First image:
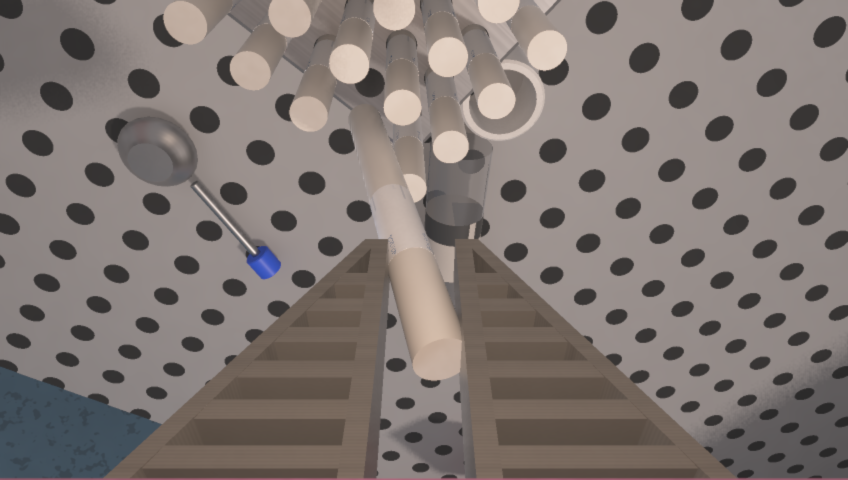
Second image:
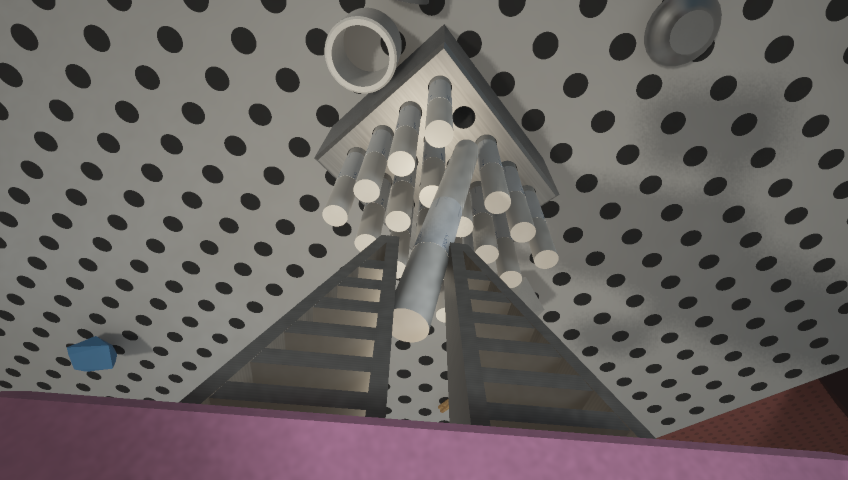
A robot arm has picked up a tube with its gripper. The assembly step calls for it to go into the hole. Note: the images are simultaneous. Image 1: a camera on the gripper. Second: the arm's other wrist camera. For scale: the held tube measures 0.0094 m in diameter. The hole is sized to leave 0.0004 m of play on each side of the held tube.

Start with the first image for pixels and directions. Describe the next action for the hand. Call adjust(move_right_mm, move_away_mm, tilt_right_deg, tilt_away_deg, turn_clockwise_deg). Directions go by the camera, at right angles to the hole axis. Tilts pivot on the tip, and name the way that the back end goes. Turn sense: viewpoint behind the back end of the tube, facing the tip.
adjust(0.4, 1.3, -10, 2, 0)
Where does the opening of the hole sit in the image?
(369, 82)
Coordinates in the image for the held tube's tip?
(364, 118)
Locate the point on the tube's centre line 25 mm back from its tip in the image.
(376, 157)
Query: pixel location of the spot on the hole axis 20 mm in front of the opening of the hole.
(366, 106)
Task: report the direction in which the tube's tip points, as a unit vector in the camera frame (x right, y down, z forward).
[-0.22, -0.58, 0.79]
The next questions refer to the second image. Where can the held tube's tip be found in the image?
(466, 150)
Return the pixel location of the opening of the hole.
(463, 117)
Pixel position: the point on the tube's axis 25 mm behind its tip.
(457, 178)
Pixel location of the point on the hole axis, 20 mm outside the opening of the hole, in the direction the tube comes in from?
(465, 134)
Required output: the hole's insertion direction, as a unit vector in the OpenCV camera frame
[0.04, -0.58, 0.81]
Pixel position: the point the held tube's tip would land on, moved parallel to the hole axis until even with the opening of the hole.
(463, 120)
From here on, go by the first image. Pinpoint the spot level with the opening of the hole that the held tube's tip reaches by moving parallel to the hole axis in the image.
(368, 79)
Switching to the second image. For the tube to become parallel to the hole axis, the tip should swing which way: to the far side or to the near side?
near side
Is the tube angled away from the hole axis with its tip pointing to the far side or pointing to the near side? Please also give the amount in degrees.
3° to the far side
